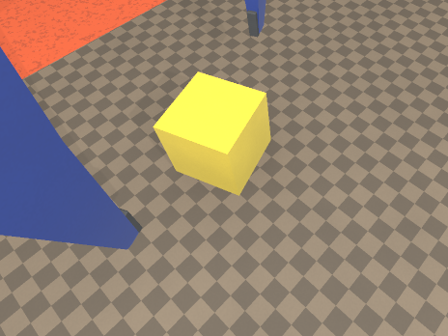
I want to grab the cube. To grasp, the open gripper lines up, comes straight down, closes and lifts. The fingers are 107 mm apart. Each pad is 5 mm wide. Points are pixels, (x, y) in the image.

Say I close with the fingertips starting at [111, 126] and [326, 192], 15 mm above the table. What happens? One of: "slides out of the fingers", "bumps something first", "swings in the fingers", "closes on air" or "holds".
holds
